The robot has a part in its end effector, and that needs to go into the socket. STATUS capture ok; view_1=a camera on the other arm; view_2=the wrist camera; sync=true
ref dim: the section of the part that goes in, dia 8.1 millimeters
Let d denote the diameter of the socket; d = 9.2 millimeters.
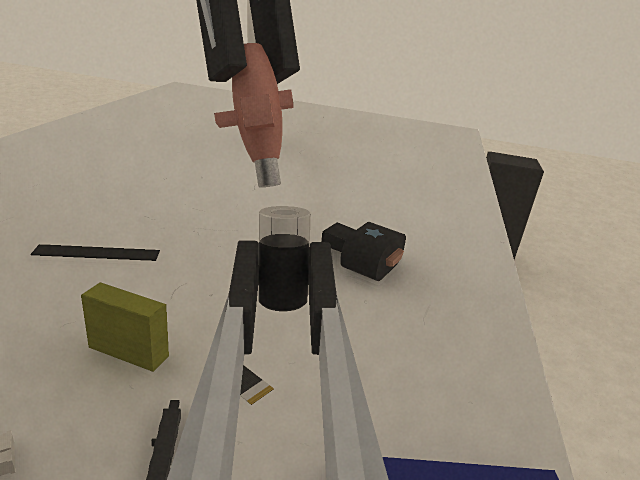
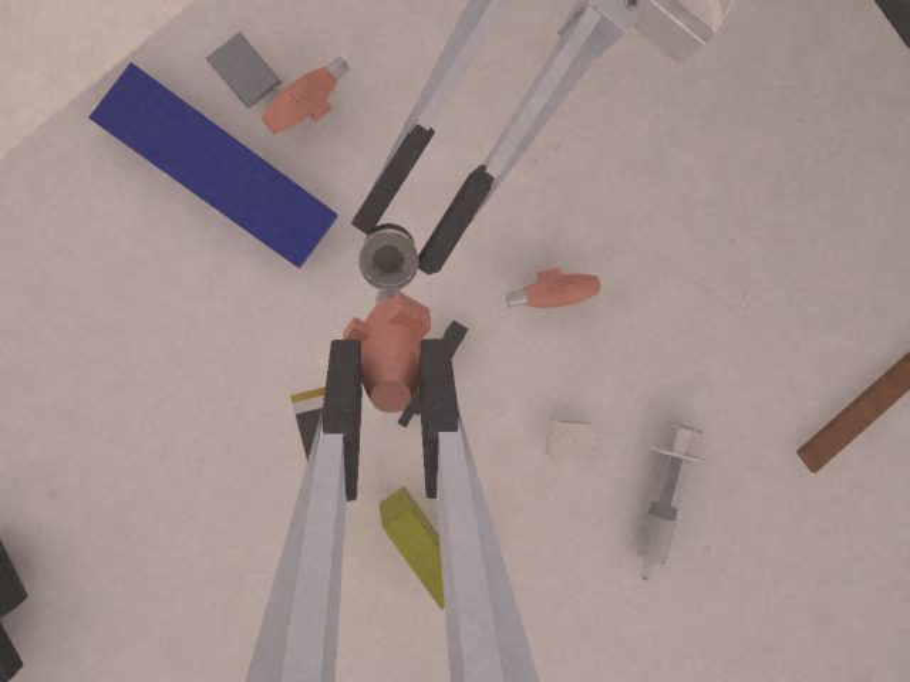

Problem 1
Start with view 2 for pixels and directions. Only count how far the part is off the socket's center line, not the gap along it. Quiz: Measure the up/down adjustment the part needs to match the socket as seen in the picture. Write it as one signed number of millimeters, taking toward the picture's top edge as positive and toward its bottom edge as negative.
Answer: +10 mm
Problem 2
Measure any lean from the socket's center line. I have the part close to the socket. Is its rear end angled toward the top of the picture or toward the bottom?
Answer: Bottom
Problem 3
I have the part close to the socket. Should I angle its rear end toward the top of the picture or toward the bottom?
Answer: Top
